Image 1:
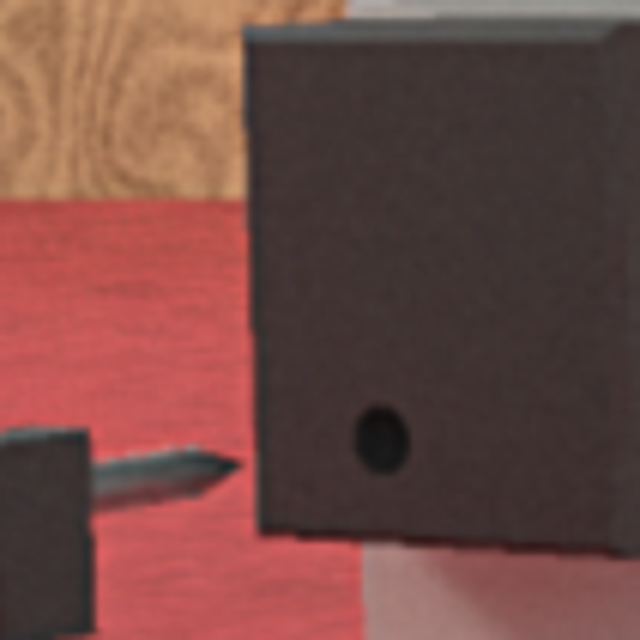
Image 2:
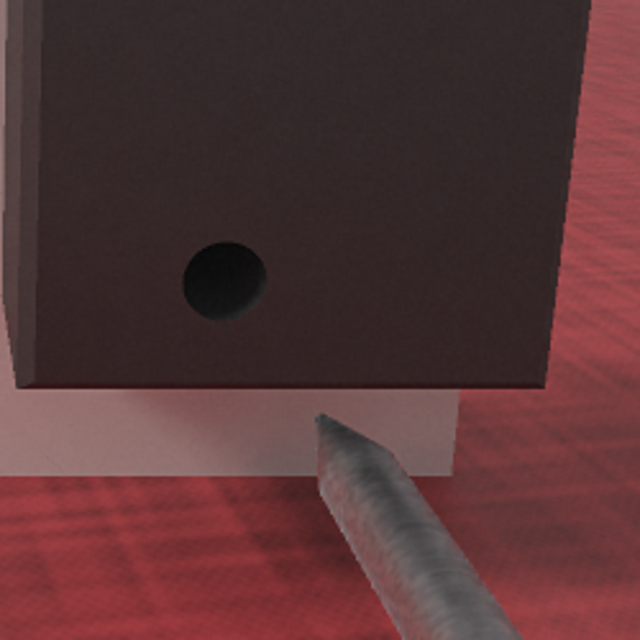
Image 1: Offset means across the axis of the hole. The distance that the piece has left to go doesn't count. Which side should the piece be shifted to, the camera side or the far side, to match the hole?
The far side, 1.0 mm.
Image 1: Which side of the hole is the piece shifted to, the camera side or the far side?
The camera side, 1.0 mm.
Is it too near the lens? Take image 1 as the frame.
Yes
